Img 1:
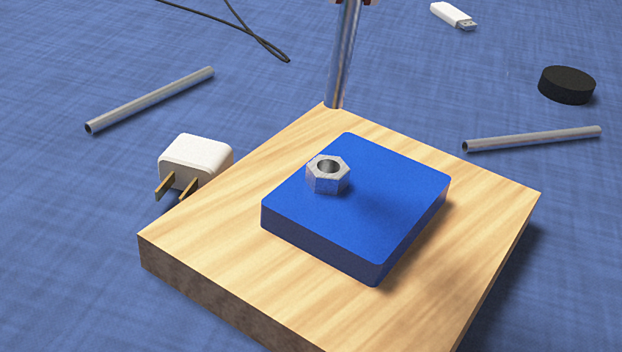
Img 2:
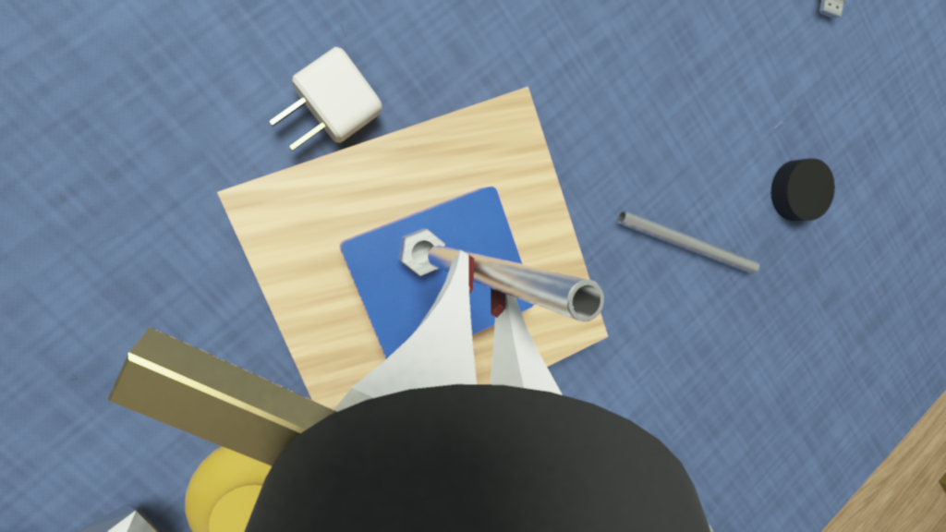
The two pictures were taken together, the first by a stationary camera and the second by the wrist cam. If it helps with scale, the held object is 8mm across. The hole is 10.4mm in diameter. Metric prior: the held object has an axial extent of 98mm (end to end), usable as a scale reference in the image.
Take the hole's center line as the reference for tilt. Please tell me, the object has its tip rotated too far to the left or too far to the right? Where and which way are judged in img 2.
Too far to the left.

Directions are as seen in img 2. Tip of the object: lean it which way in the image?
Right

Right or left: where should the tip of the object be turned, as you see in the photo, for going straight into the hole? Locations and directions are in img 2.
right

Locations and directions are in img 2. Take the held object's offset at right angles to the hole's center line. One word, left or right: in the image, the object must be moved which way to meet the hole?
right

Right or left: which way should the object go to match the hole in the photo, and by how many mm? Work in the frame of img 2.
Right, 1.4 mm

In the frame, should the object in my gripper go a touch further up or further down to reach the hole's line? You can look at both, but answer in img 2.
down
